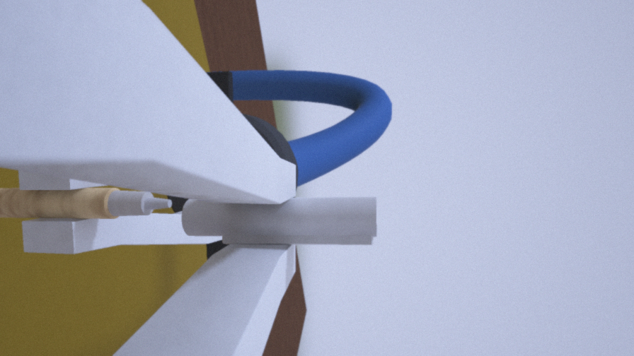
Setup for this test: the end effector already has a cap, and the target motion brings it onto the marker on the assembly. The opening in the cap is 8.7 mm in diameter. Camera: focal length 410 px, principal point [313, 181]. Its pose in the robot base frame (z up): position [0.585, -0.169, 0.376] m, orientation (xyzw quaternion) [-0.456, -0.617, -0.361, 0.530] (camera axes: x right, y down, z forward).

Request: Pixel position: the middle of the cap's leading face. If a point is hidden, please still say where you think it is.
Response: [189, 217]
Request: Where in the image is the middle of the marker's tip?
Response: [169, 203]
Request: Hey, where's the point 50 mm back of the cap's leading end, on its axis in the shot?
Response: [352, 216]
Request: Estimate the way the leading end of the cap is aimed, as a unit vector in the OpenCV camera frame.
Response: [-0.99, 0.02, 0.16]
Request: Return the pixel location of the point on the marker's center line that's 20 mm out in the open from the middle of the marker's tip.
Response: [230, 203]
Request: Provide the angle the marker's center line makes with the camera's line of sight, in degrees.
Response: 61°
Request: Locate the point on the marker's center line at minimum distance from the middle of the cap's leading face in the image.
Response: [189, 203]
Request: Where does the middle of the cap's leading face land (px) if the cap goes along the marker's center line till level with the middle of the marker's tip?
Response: [169, 217]
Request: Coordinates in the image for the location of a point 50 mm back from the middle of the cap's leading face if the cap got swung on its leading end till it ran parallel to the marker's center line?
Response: [352, 219]
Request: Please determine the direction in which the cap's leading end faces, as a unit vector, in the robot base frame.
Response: [-0.01, -0.03, -1.00]
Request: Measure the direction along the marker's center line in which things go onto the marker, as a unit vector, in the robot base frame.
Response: [-0.03, -0.01, -1.00]
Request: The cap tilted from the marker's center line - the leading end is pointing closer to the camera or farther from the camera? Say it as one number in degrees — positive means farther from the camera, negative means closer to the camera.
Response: -1
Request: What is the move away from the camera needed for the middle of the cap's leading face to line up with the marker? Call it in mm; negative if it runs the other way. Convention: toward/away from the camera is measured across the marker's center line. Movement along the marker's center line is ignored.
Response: 0
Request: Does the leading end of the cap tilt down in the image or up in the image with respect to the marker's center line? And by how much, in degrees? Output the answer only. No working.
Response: down, 1°
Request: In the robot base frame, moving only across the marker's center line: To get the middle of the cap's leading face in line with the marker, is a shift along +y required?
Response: no
